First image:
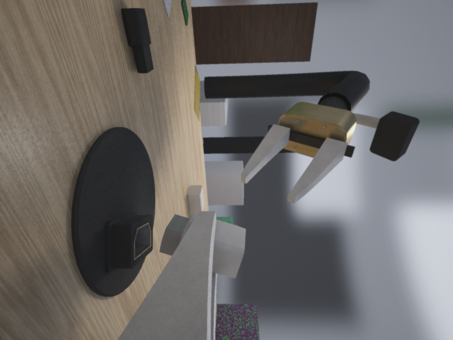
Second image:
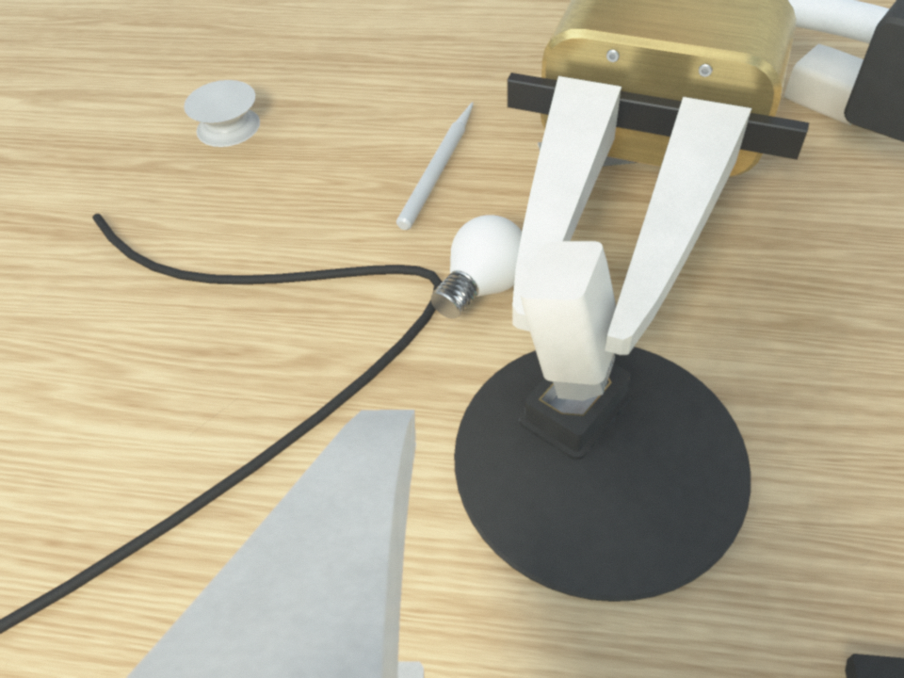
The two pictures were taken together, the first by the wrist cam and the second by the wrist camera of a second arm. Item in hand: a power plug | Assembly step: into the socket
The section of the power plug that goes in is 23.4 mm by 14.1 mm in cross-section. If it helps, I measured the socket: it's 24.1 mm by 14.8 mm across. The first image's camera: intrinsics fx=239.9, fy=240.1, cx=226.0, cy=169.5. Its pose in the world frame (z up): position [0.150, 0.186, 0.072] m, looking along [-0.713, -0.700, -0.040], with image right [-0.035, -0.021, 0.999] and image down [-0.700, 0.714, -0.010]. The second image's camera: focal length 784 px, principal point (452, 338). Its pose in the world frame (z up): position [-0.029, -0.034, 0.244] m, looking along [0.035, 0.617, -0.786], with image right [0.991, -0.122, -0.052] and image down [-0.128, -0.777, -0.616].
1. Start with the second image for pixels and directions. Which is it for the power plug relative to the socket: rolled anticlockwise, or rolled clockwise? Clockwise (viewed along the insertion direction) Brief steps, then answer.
Across its tip, its midline runs from (568, 372) to (609, 376)
Matched to the socket, that would run from (571, 368) to (606, 381)
So it's rolled about 19° anticlockwise
Answer: anticlockwise
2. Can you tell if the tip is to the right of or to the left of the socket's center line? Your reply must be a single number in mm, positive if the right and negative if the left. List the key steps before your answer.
Tip at (588, 374), socket at (578, 387)
Gap along the axis ≈ 14.4 mm
Pushed straight in, it lands at (584, 398)
Its miss has a component of 8.0 px to the right
Scale that way ≈ 2.92 px/mm
Offset = 8.0 / 2.92 = 2.7 mm
Answer: 2.7
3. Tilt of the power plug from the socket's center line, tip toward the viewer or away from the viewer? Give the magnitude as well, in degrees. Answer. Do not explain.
7 deg toward
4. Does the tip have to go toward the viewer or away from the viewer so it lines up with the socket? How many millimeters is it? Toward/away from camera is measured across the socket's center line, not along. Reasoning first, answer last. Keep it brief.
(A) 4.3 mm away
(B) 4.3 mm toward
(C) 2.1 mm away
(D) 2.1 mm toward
The second image: tip at (588, 374), socket at (578, 387)
The first image: tip at (168, 230), socket at (143, 238)
Let g be the gap along the axis, d the offset away from the second image's camera, and s the offset to the right in the second image
s ≈ 2.7 mm
In the second image it looks 4.7 mm out along the axis: 0.57 g + 0.82 d - 0.01 s = 4.7
In the first image it looks 13.9 mm out along the axis: 0.93 g - 0.26 d - 0.24 s = 13.9
Solving: g = 14.4 mm, d = -4.3 mm
Answer: A
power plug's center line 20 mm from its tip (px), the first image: (200, 240)
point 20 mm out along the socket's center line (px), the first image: (176, 239)
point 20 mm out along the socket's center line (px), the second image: (582, 352)
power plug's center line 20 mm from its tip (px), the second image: (577, 330)
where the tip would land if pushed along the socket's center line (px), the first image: (144, 230)
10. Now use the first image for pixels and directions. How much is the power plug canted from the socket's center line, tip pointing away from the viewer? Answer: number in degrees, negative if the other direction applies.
-5
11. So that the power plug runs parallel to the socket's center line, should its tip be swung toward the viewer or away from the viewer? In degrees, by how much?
5 deg away
